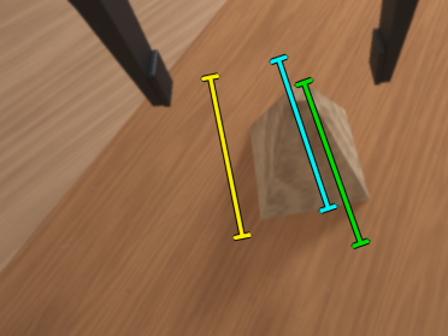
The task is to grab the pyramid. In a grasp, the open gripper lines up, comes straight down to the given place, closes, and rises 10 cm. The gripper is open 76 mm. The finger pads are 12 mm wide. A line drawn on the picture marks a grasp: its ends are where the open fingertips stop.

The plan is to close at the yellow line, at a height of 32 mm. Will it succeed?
No
